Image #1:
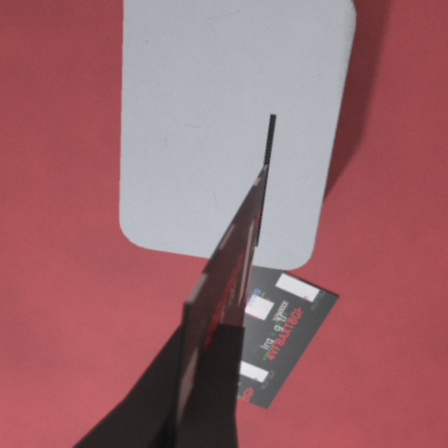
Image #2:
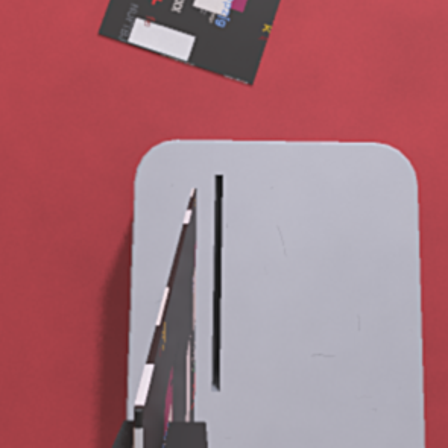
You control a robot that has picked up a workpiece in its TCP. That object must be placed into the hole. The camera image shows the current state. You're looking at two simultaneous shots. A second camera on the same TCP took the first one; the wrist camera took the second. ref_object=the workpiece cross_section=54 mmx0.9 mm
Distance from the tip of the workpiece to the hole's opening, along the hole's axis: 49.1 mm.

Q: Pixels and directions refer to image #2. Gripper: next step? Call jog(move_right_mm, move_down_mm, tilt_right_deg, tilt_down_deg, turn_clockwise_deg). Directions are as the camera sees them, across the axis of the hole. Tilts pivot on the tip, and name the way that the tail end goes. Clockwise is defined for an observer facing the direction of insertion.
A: jog(3.4, 0.3, 0, -11, 0)
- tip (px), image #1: (252, 254)
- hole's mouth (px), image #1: (263, 183)
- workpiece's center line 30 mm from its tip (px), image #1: (235, 301)
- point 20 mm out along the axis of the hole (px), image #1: (255, 207)
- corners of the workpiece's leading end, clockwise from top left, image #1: (263, 169), (267, 169), (241, 334), (238, 333)
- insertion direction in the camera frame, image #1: [0.01, -0.38, 0.92]
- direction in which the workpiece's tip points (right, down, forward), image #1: [-0.02, -0.21, 0.98]
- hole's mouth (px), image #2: (217, 280)
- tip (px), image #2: (193, 319)
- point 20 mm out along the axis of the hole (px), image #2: (214, 294)
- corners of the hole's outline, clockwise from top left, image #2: (214, 175), (223, 175), (219, 391), (211, 391)
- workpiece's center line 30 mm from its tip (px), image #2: (181, 393)
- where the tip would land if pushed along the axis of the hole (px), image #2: (204, 279)
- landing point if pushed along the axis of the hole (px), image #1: (272, 185)

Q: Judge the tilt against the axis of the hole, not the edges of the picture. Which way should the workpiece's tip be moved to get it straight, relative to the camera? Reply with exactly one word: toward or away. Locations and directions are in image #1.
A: toward

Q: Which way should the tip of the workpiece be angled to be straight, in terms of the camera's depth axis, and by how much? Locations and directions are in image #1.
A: Toward the camera, 11°
